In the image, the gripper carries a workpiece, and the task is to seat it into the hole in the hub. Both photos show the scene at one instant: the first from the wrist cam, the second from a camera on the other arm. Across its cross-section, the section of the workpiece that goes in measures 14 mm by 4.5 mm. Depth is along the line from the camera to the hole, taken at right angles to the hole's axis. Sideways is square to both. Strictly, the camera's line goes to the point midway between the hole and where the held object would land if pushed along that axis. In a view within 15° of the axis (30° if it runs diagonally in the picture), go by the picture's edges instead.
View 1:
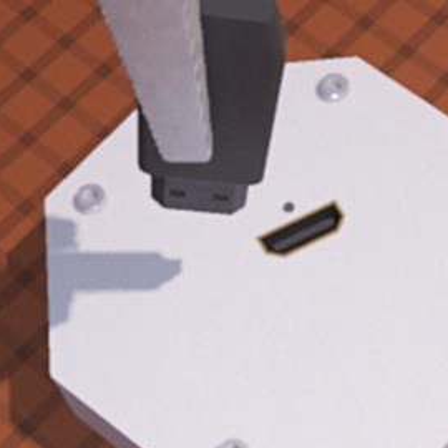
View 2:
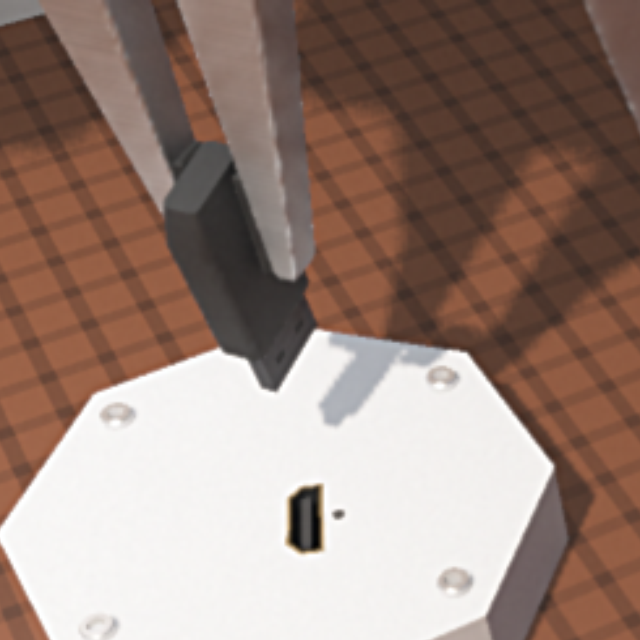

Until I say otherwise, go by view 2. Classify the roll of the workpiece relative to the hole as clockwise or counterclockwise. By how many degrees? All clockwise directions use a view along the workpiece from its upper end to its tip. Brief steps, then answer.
Across its tip, its midline runs from (264, 390) to (305, 322)
Matched to the hole, that would run from (286, 391) to (283, 321)
So it's rolled about 29° clockwise
Answer: clockwise, 29°

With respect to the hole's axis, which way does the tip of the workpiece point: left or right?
right

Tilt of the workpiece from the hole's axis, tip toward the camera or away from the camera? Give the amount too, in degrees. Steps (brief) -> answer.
If it were straight, the workpiece would be seen about 52° from end-on
It's seen about 43° from end-on
Its upper end leans 52 - 43 = 9° toward the camera, so its tip points away from the camera
Answer: away, 9°

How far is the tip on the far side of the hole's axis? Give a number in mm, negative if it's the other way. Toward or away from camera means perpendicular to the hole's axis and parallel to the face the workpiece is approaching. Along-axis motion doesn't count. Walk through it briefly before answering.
View 2: tip at (285, 356), hole at (305, 519)
View 1: tip at (198, 200), hole at (303, 231)
Let g be the gap along the axis, d the offset away from view 2's camera, and s the offset to the right in view 2
s ≈ 5.2 mm
In view 2 it looks 24.4 mm out along the axis: 0.73 g + 0.68 d - 0.01 s = 24.4
In view 1 it looks 4.7 mm out along the axis: 0.53 g - 0.55 d + 0.65 s = 4.7
Solving: g = 18.8 mm, d = 15.7 mm
Answer: 15.7
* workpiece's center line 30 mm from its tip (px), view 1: (212, 46)
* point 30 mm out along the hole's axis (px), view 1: (301, 111)
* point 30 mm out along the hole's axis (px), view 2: (251, 371)
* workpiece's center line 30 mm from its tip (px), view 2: (218, 215)
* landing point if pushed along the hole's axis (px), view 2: (315, 446)
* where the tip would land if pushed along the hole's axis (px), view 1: (211, 266)

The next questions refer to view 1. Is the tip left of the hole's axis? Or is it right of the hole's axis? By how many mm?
left, 15.9 mm

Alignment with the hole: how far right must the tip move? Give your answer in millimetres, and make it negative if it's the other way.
15.9
